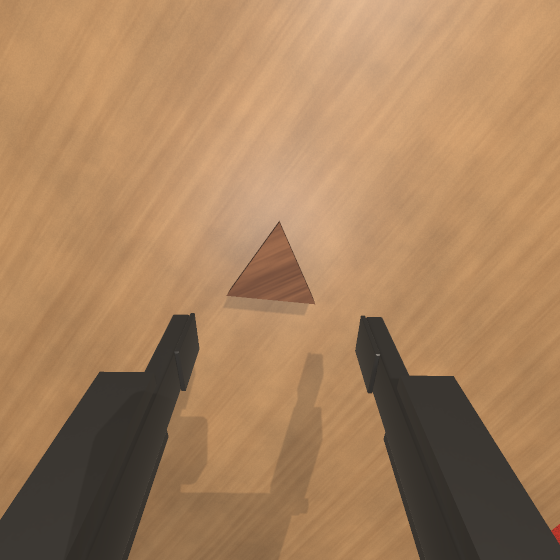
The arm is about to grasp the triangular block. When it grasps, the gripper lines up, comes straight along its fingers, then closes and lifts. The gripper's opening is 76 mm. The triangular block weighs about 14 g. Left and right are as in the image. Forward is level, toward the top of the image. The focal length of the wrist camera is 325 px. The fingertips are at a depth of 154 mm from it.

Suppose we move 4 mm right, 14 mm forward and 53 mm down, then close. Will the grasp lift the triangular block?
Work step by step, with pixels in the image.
Open fingertips: (223, 277) and (345, 279)
Their height above the table: 10 mm
Way in: clear.
The fingers overlap it by 11 mm from their tips.
Width at the pads: 54 mm
Once gripped, the pads press on it head-on.
Weight: about 14 g
Center of mass: (273, 271)
The pads can hold that.
Answer: Yes.
